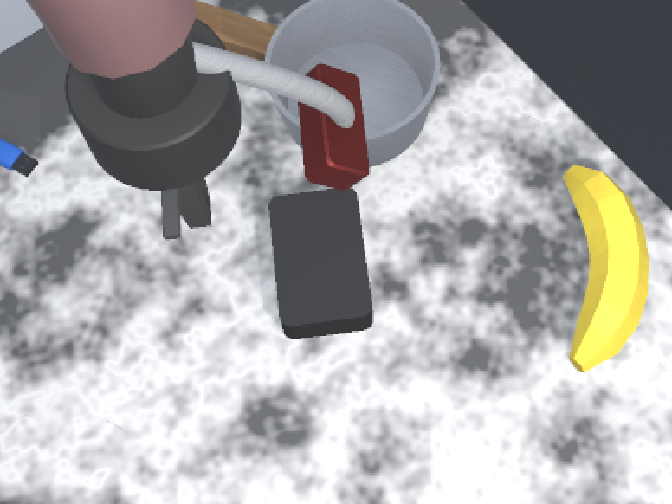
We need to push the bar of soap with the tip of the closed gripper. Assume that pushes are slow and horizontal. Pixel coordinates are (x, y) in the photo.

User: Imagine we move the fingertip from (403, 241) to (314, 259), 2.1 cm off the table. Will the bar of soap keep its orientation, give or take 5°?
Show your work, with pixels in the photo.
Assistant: In the photo, it goes mostly left.
The center of mass is at (320, 262). Projected to the push's height, it's at (319, 256).
The push's line passes through the center of mass.
Pushing left, through the center of mass, slides it with almost no turn.
Answer: Yes.
